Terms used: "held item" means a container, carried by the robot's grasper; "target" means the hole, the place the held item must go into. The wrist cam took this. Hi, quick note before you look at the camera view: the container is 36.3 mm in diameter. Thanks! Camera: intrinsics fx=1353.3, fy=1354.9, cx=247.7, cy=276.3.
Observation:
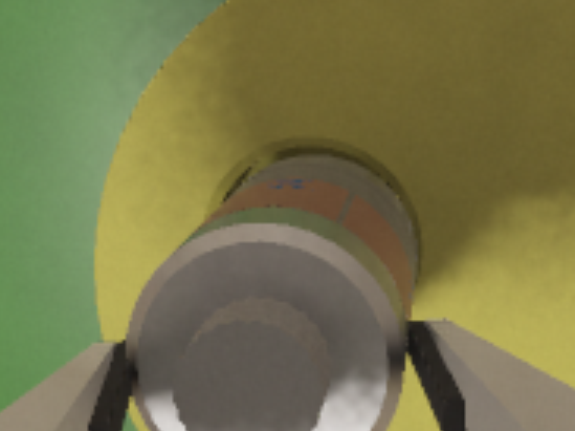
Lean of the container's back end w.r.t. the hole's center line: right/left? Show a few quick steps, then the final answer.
Leading end at (315, 254)
50 mm back along its center line: (282, 322)
If it were straight, that would be at (262, 322)
The difference has a component of 20.1 px right
At about 6.85 px/mm, that's 20.1 / 6.85 = 2.9 mm
Its back end leans asin(2.9 / 50) = 3° that way, so its leading end points left
Answer: right

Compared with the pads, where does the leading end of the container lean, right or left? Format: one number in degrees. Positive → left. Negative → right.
-8
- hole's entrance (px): (309, 248)
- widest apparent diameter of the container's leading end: 180 px
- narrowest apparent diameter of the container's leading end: 174 px
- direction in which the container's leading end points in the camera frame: [0.14, -0.21, 0.97]
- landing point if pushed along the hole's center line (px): (321, 247)
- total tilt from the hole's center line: 3 degrees
